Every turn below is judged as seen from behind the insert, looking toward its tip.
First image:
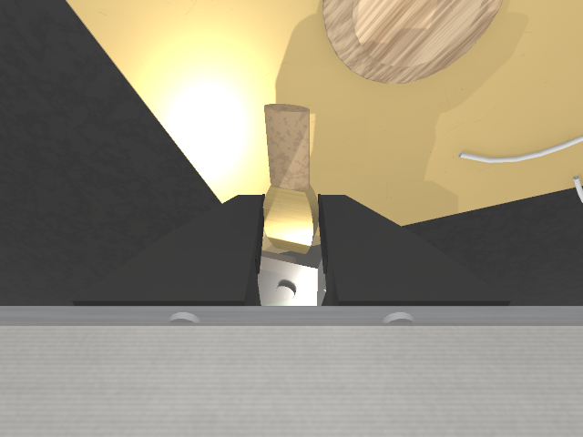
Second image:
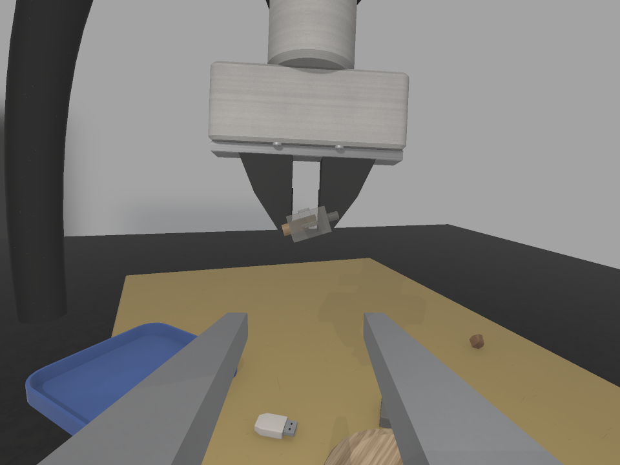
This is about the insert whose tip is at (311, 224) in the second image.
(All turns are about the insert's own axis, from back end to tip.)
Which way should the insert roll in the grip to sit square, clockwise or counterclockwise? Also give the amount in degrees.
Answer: 18° counterclockwise
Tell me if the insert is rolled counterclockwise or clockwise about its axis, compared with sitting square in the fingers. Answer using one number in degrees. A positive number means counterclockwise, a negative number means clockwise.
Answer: -18
